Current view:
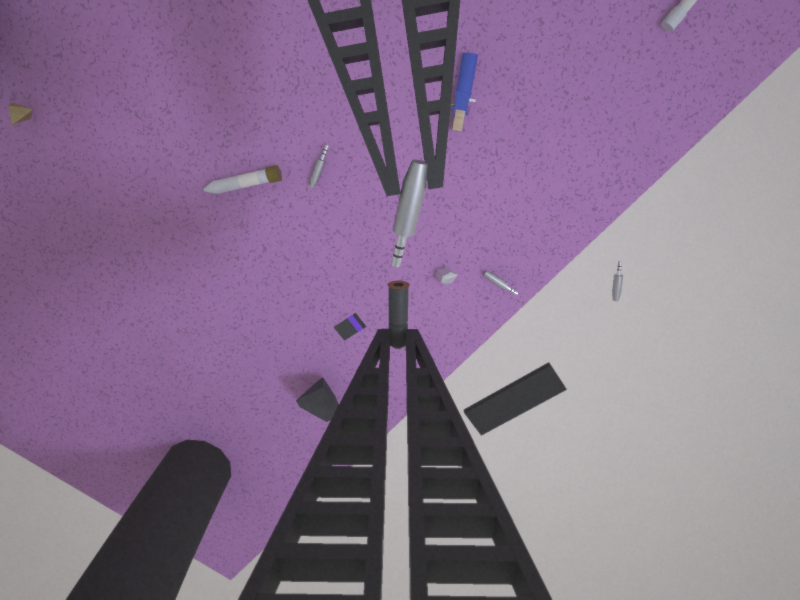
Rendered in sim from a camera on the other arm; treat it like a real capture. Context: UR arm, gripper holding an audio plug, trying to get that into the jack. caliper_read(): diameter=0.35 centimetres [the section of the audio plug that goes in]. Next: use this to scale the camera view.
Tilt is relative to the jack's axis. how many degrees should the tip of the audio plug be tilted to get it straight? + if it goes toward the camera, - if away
+7°
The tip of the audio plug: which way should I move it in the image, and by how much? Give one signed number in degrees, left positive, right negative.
-12°
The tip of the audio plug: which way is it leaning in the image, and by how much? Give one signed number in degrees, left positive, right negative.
12°
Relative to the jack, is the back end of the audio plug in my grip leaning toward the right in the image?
Yes
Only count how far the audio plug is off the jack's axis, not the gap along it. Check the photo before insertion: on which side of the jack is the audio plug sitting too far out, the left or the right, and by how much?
The left, 1.2 mm
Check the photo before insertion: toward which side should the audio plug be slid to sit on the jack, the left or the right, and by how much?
The right, 1.2 mm
